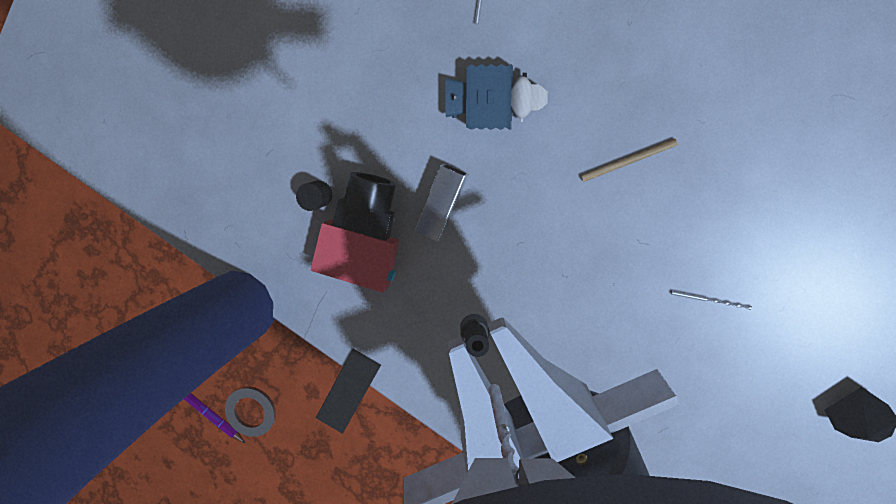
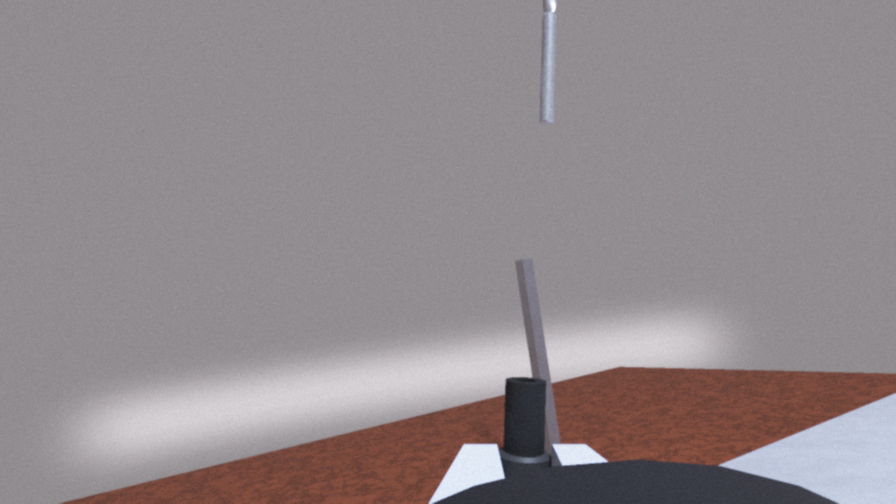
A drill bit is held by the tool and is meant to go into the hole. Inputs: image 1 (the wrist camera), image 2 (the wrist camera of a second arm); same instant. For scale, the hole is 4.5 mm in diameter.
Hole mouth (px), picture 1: (477, 345)
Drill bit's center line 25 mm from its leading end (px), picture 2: (549, 16)
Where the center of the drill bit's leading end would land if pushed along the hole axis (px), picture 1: (480, 327)
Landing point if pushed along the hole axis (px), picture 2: (539, 376)
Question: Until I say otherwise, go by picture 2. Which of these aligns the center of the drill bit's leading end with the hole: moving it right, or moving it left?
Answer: Left
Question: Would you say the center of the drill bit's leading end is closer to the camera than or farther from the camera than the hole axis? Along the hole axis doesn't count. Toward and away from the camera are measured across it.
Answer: Farther
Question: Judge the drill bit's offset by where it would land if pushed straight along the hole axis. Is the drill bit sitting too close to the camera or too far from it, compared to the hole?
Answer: Too far
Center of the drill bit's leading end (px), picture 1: (494, 388)
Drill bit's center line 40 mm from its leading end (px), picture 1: (510, 462)
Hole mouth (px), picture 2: (525, 380)
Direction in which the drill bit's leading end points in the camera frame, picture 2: [-0.03, 1.00, -0.04]
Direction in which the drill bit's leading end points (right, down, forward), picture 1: [-0.01, -0.18, 0.98]
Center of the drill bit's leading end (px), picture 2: (546, 123)
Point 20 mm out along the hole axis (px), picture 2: (528, 287)
